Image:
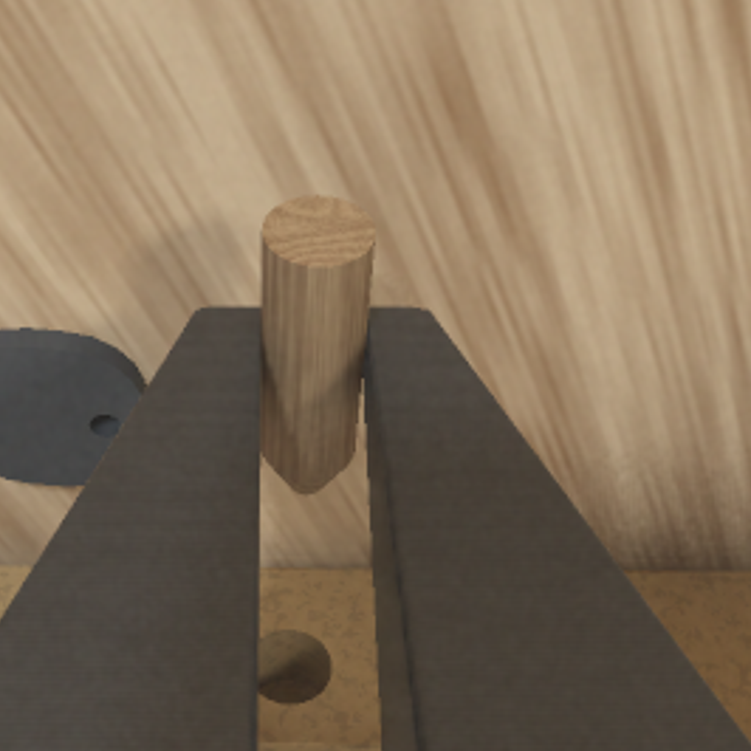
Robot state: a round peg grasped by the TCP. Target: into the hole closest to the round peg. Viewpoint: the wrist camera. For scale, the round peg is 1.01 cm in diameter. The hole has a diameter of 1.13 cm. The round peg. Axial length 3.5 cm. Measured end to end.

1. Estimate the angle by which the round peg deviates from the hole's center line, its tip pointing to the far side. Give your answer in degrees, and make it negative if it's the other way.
1
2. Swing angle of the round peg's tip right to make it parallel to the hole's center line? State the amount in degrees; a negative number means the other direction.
0
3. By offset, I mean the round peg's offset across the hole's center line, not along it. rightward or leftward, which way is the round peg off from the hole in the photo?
rightward
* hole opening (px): [289, 666]
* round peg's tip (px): [305, 480]
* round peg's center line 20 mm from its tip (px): [312, 349]
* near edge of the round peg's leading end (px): [305, 494]
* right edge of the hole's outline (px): [332, 668]
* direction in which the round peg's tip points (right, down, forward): [0.00, 0.69, 0.73]
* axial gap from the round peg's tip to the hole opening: 36.8 mm
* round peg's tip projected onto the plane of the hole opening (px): [298, 664]
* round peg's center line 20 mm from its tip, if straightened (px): [311, 346]
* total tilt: 1°
